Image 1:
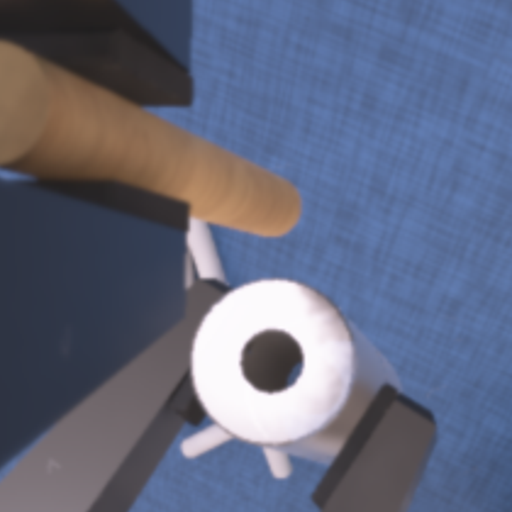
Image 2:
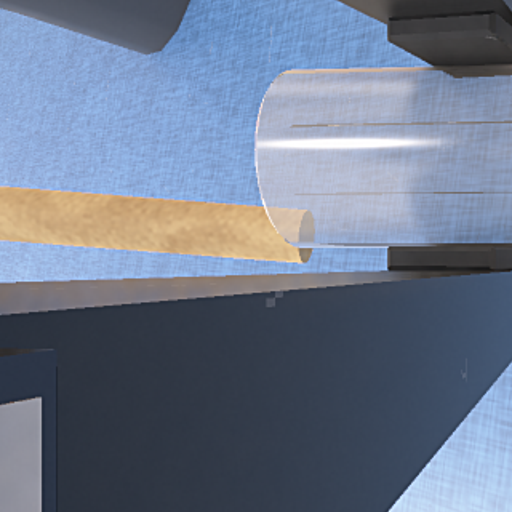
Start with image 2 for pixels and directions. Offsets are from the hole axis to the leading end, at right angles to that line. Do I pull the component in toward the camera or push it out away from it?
Pull it in toward the camera, 14.0 mm.
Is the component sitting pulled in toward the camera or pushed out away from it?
Pushed out away from the camera, 14.0 mm.
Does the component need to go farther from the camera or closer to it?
Closer to the camera, by 14.0 mm.
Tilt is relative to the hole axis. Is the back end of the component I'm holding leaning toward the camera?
Yes.
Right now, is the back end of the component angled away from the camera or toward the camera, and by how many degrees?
Toward the camera, 8 degrees
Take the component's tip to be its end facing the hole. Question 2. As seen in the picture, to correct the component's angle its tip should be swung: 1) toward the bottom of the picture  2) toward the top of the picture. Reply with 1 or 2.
2
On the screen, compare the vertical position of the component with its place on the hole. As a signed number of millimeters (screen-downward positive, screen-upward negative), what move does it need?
-9.1 mm
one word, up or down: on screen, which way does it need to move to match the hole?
up
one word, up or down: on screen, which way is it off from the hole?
down
